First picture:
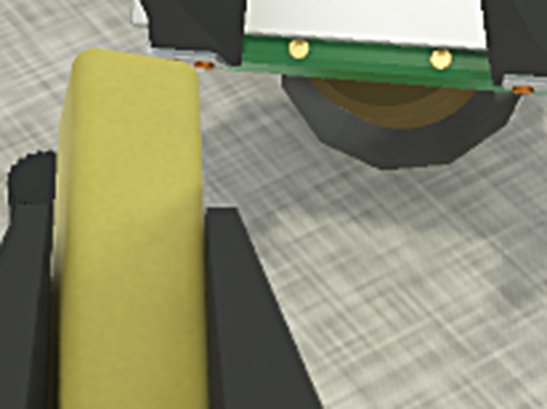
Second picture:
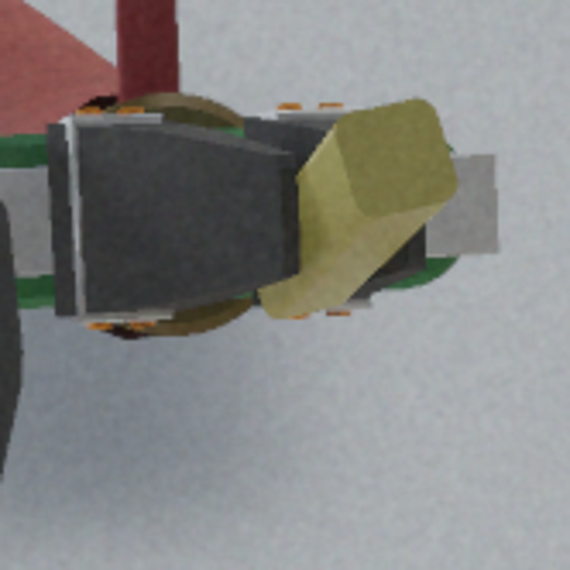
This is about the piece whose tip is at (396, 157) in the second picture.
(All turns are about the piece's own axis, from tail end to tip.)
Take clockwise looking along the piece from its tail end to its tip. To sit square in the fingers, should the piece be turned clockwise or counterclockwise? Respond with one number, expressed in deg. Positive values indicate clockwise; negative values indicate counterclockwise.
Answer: -11
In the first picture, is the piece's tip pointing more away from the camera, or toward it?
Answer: Away
